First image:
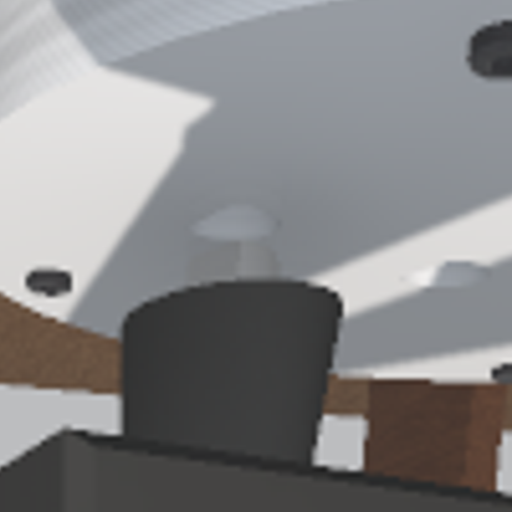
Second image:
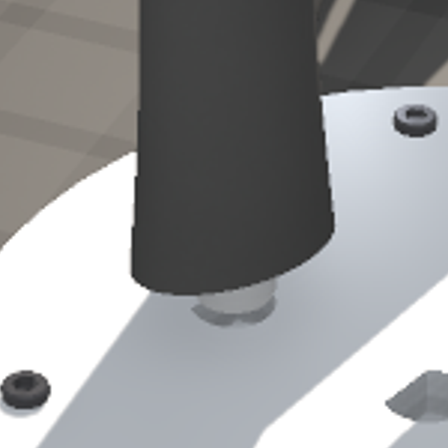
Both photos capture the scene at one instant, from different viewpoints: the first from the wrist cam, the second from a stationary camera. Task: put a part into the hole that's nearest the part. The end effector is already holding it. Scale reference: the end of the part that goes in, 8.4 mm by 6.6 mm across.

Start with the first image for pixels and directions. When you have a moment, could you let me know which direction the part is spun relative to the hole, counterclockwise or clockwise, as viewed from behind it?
Clockwise
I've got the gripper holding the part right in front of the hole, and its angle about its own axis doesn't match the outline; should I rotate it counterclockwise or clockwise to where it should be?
Rotate it 9.8° counterclockwise.
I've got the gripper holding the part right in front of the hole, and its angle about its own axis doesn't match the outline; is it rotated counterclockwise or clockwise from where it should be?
It's rotated 9.8° clockwise from where it should be.
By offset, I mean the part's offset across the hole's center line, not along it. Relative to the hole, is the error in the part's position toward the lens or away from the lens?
Away from the lens
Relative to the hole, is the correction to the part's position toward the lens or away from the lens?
Toward the lens
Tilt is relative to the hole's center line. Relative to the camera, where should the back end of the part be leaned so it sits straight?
Away from the camera
